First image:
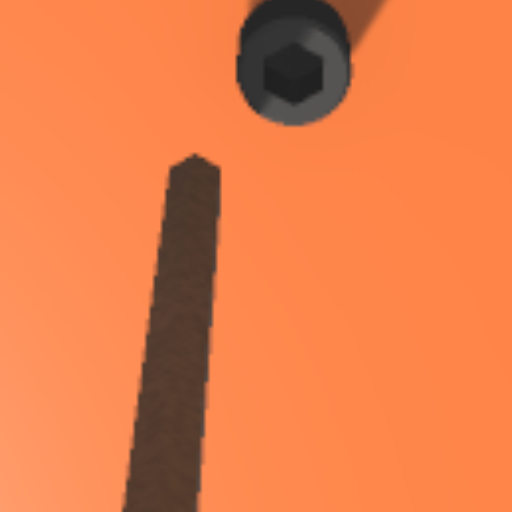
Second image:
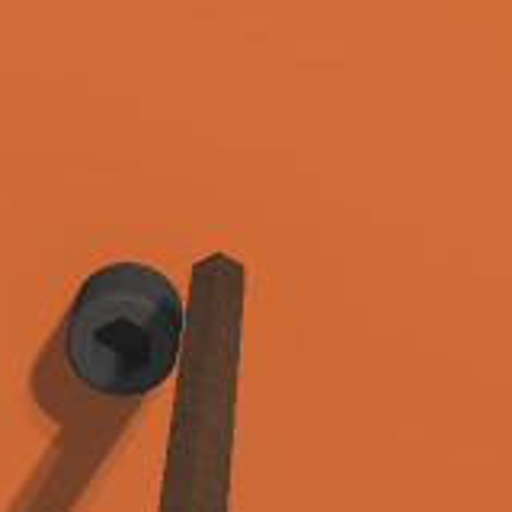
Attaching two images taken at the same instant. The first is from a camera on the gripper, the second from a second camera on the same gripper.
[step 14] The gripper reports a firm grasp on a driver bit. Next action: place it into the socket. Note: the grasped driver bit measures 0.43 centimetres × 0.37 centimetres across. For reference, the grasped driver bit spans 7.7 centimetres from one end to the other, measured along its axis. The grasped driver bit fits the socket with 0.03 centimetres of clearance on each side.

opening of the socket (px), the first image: x=294, y=74
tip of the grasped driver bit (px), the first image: x=195, y=179
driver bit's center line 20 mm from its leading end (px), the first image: x=182, y=307
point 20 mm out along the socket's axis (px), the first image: x=295, y=186
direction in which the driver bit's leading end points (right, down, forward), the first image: [0.02, -0.37, 0.93]
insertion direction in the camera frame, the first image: [0.02, -0.37, 0.93]
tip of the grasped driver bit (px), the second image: x=218, y=277
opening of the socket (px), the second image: x=121, y=347
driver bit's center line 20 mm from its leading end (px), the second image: x=204, y=406
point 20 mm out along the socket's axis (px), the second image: x=94, y=480
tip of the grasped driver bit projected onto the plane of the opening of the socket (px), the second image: x=220, y=261
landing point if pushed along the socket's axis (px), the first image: x=197, y=163
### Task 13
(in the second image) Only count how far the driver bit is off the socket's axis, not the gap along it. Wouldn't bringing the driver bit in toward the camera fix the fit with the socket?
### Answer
No
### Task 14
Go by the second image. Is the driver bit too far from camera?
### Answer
No
